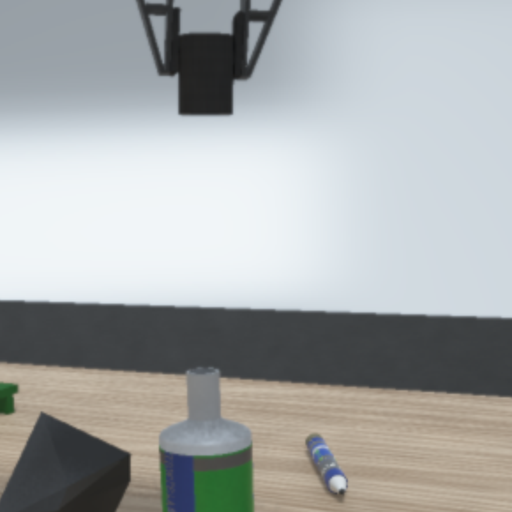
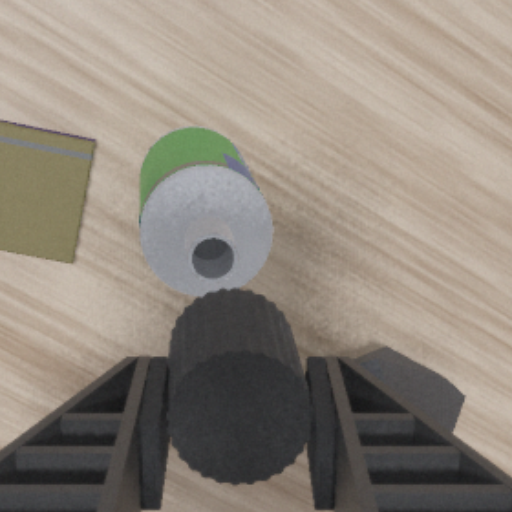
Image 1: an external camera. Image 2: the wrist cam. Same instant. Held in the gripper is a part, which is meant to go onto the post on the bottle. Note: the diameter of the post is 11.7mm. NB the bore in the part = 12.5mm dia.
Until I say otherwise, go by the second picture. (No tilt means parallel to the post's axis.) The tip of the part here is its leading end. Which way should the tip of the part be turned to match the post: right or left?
Left
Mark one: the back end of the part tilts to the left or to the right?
left
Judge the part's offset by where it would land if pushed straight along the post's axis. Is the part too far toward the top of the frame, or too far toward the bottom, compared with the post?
Too far toward the top
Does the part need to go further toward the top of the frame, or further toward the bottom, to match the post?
Further toward the bottom
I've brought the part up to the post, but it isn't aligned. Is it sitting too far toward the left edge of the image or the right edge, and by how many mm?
The left edge, 3.0 mm
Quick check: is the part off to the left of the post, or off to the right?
It's off to the left.
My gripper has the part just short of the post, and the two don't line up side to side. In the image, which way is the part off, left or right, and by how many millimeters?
Left, 3.0 mm
